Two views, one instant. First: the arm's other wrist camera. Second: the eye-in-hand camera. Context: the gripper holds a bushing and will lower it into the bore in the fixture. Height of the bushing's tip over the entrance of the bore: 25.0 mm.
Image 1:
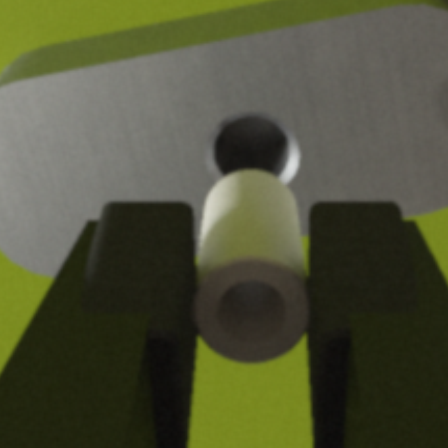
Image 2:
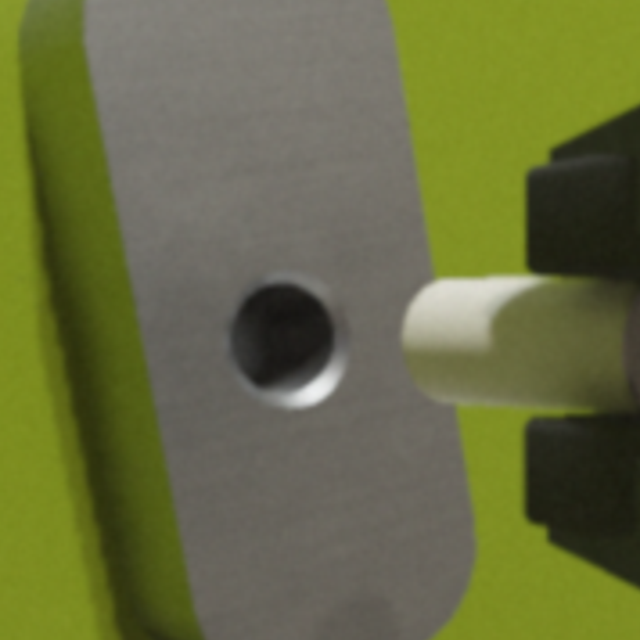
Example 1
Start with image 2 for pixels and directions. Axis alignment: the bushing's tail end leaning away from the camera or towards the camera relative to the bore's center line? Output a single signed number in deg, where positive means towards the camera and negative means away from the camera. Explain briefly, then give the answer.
Tip at (452, 341)
20 mm back along its center line: (611, 346)
If it were straight, that would be at (588, 343)
The difference has a component of 24.2 px away from the camera
At about 9.98 px/mm, that's 24.2 / 9.98 = 2.4 mm
Its tail end leans asin(2.4 / 20) = 7° that way, so its tip points towards the camera
=> -7
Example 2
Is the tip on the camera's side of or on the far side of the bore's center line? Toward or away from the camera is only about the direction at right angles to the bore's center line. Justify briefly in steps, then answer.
Image 2: tip at (452, 341), bore at (289, 338)
Image 1: tip at (250, 213), bore at (251, 155)
Let g be the gap along the axis, d the offset away from image 2's camera, and s the offset downward in image 2
s ≈ 0.0 mm
In image 2 it looks 14.0 mm out along the axis: 0.45 g + 0.89 d = 14.0
In image 1 it looks 6.9 mm out along the axis: 0.39 g - 0.92 d = 6.9
Solving: g = 25.0 mm, d = 3.1 mm
=> far side
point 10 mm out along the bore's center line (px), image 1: (251, 184)
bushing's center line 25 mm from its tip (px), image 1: (251, 303)
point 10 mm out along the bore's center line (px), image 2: (338, 339)
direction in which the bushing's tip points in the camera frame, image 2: [-0.74, -0.03, 0.67]
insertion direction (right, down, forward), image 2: [-0.66, -0.02, 0.75]
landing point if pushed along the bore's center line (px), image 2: (317, 339)
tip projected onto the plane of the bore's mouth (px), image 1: (251, 135)
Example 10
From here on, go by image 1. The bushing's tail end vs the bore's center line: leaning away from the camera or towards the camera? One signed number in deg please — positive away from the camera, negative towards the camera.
-7
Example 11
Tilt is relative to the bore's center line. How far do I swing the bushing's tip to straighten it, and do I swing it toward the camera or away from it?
7°, toward the camera
